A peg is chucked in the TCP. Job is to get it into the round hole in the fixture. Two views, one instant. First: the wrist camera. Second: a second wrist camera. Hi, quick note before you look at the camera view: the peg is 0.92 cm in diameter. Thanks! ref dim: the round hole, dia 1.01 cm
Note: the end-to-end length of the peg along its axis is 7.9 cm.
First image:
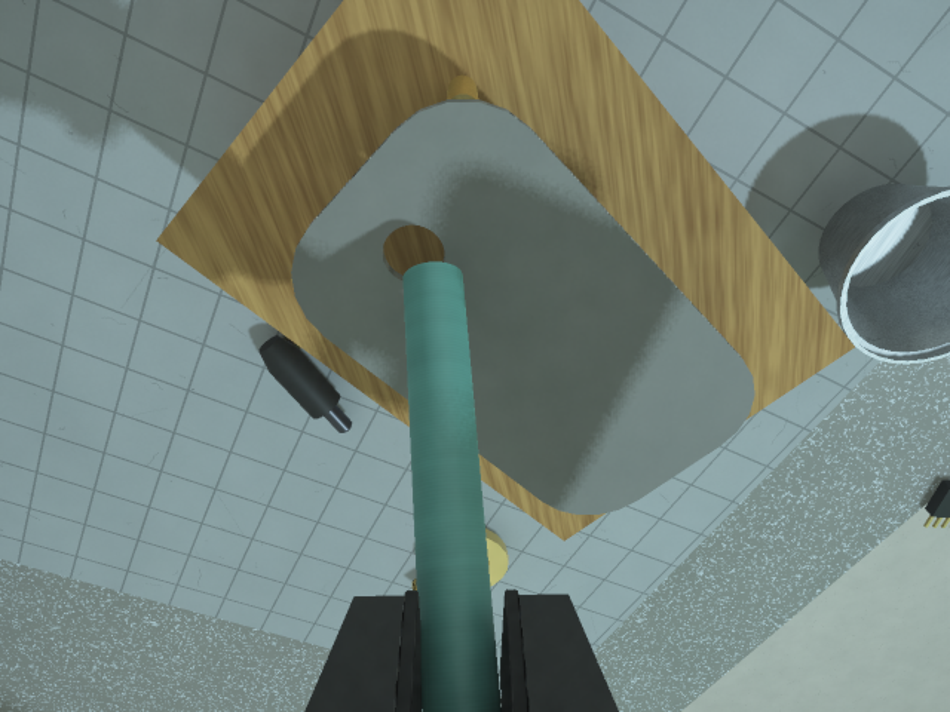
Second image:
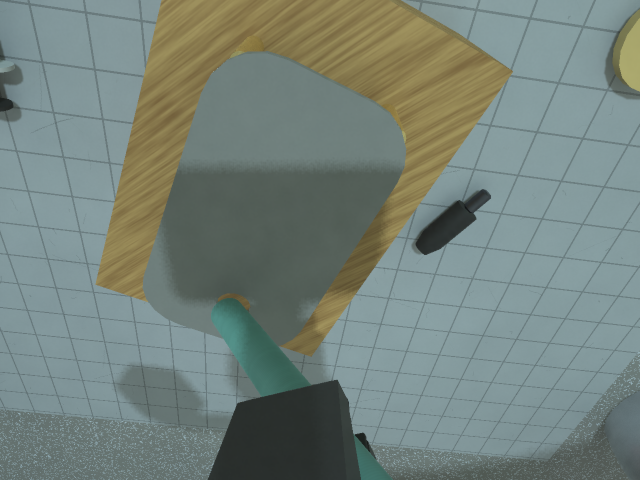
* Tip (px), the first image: (432, 278)
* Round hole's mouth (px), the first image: (413, 254)
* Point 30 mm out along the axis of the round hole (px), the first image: (398, 351)
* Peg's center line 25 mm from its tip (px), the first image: (443, 434)
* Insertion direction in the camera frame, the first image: [-0.02, -0.53, 0.85]
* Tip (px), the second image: (227, 313)
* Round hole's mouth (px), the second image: (233, 306)
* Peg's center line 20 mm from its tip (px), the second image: (253, 347)
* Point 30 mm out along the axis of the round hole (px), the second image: (209, 394)
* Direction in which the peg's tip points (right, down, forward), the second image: [-0.49, -0.27, 0.83]
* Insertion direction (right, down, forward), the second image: [0.02, -0.57, 0.82]
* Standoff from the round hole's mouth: 7 mm
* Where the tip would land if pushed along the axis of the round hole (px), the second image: (231, 297)
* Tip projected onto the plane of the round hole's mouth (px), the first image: (434, 261)
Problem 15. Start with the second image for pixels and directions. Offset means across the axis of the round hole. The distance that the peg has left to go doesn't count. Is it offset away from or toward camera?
Toward
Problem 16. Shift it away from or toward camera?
Away
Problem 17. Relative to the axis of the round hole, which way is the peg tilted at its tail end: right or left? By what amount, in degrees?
24° right
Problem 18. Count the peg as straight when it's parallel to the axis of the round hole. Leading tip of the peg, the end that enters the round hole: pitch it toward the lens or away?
Toward the lens
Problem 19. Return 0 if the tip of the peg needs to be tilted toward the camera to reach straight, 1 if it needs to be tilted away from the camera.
0
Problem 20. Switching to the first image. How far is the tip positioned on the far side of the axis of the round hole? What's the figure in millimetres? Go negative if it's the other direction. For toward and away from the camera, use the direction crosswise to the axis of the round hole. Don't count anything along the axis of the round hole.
1
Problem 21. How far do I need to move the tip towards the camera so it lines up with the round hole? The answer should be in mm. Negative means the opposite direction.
1
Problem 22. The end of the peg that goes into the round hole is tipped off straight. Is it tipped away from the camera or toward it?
toward
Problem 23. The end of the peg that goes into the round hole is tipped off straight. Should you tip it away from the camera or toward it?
away
